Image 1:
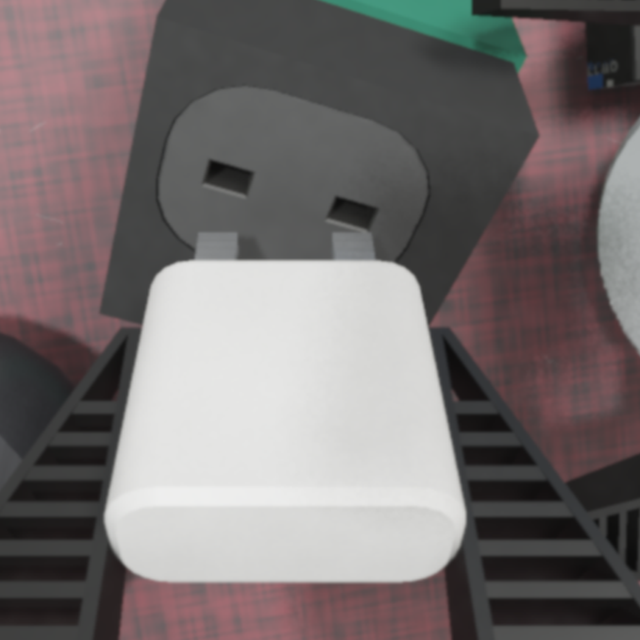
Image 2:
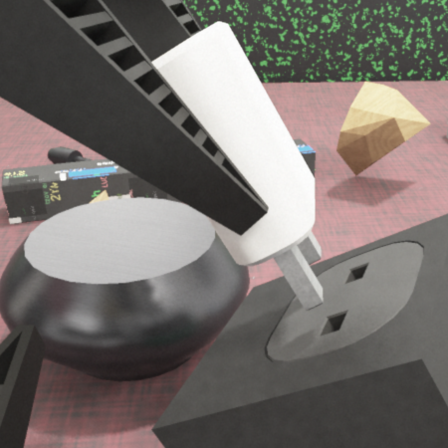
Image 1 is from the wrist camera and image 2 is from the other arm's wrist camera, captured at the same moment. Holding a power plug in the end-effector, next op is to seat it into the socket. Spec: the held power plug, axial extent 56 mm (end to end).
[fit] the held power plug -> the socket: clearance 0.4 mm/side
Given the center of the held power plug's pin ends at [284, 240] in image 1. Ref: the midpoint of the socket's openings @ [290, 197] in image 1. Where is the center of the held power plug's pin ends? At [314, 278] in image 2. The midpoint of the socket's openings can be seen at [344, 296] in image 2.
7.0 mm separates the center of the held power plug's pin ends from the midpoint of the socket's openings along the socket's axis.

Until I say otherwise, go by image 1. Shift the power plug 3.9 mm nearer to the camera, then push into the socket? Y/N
No. Tilt the power plug's back end 4° to the left, pivoting on its leading end. Twist it 16° clockwise, as seen from its back end. Then make that move, and guide it straight in.
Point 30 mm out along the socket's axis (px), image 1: [276, 316]
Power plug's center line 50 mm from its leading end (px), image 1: [285, 498]
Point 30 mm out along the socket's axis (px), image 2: [279, 181]
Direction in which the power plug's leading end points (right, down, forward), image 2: [0.49, 0.79, 0.37]
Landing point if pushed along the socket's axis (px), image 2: [329, 303]
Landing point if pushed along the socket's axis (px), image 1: [287, 215]
